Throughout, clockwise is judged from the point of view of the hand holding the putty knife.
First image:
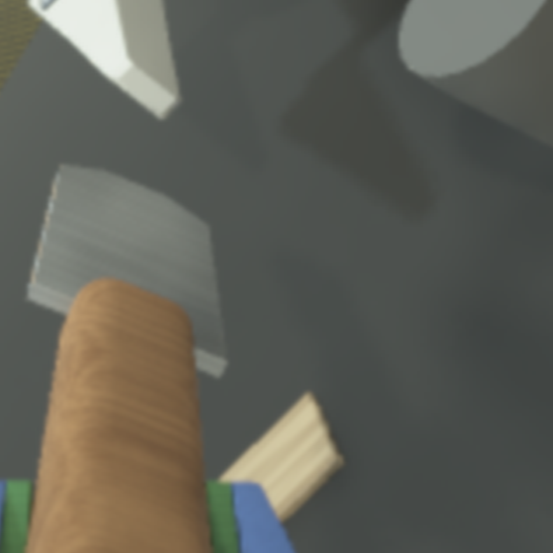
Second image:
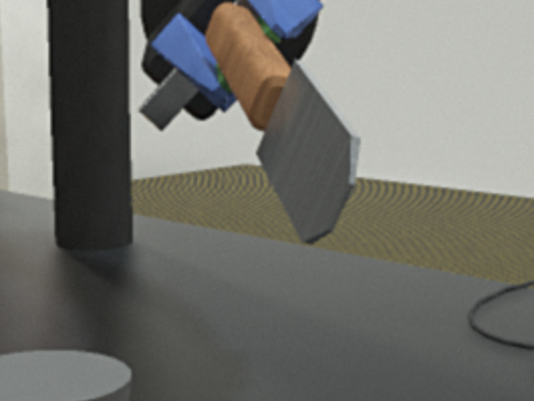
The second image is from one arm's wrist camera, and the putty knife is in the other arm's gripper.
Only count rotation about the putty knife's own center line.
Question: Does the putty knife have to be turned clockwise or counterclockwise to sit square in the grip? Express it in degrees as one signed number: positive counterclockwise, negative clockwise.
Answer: 23

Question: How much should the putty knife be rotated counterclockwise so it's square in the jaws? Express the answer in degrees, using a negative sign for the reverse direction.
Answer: 23
